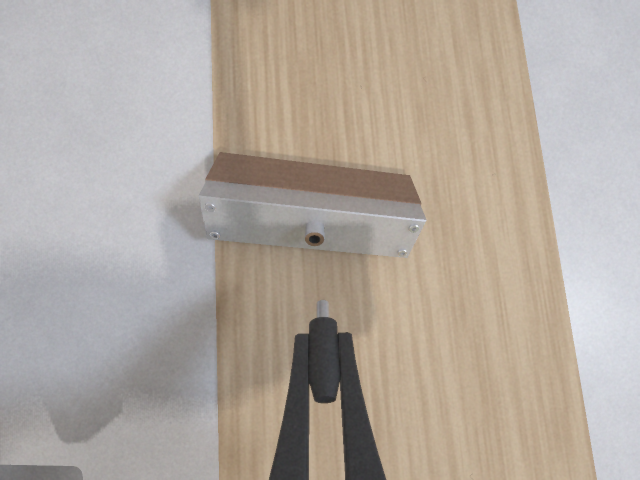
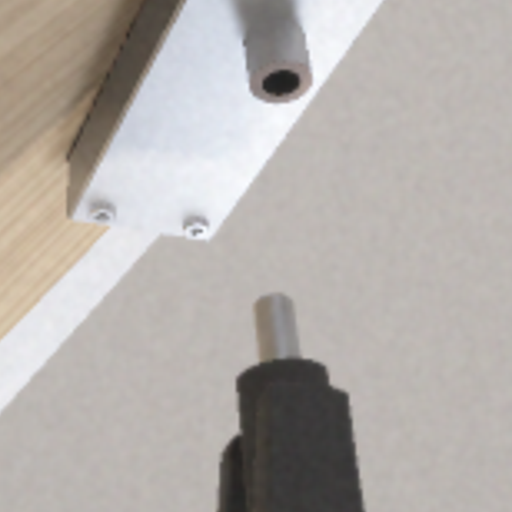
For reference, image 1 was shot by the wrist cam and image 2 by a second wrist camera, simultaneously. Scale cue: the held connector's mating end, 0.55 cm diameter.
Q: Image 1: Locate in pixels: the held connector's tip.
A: (322, 302)
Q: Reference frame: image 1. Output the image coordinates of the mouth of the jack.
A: (314, 239)
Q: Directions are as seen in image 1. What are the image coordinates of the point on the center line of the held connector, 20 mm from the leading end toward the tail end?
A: (323, 344)
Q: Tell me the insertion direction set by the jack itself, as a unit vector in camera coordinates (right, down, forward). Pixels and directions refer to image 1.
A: [0.00, -0.70, 0.72]
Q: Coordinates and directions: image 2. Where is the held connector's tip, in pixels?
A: (272, 299)
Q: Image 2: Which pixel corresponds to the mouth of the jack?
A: (281, 82)
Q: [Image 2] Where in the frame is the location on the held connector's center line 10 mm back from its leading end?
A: (281, 370)
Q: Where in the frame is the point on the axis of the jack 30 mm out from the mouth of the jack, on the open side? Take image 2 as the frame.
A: (308, 247)
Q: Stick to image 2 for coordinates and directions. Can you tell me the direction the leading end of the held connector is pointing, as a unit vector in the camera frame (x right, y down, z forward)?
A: [-0.11, -0.77, 0.63]
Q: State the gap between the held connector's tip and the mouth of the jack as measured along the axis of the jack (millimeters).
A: 36
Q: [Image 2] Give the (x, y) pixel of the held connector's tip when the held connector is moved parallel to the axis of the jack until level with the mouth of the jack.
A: (246, 96)
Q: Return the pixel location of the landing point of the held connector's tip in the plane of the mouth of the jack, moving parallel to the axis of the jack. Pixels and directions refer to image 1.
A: (322, 245)
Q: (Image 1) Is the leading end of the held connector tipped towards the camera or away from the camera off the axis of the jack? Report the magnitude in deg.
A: 0°
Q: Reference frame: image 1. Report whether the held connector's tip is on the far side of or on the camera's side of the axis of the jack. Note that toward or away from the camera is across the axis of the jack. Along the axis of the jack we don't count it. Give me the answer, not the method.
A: far side
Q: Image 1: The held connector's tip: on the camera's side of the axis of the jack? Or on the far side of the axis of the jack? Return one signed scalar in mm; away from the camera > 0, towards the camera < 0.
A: 4
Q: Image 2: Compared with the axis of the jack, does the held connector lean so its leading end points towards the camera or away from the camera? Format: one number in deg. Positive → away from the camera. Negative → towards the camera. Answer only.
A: -1
